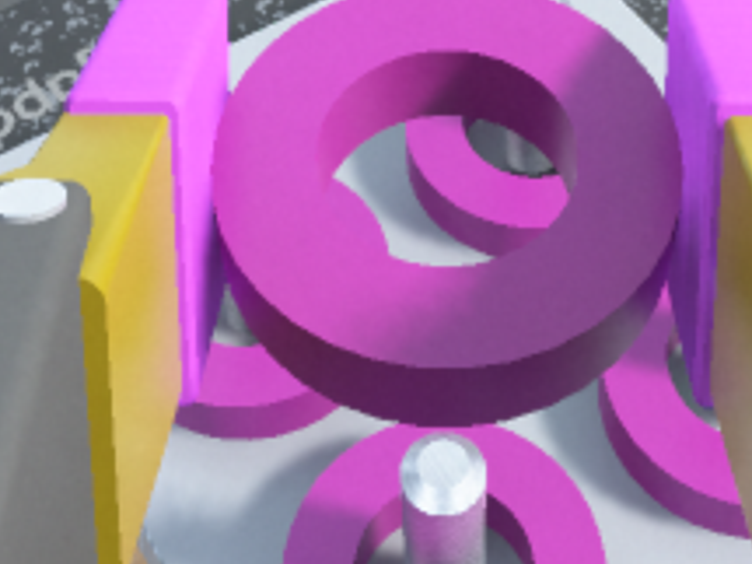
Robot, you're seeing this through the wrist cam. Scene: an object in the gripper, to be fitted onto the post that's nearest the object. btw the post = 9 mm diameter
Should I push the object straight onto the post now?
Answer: Yes. It's lined up and straight, so slide it straight on.
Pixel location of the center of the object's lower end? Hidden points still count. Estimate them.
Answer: (446, 216)
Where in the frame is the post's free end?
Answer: (443, 464)
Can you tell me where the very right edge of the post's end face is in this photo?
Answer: (468, 464)
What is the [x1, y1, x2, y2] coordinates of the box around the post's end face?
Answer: [417, 440, 468, 489]
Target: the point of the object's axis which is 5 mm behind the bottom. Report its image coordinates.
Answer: (447, 180)
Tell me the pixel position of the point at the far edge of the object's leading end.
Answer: (445, 44)
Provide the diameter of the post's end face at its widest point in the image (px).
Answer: 51
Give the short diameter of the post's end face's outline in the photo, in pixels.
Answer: 49
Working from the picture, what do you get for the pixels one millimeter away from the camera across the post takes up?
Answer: 9.4
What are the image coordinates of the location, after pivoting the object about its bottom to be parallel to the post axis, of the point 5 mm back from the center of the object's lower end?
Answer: (446, 180)
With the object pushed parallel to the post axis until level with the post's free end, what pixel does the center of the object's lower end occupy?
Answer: (448, 477)
